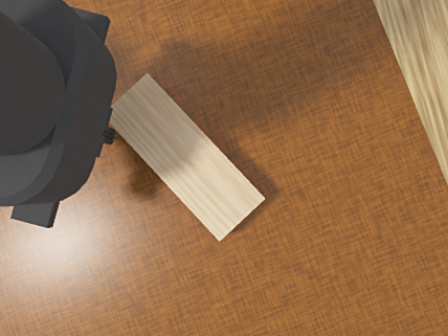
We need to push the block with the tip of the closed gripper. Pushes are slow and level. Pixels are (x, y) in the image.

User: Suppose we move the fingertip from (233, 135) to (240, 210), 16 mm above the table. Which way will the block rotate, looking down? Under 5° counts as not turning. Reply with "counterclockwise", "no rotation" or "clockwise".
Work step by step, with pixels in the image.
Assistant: In the image, it goes mostly down.
The center of mass is at (186, 158).
The push's line passes right of the center of mass.
Pushing down, right of the center of mass, turns it clockwise.
Answer: clockwise
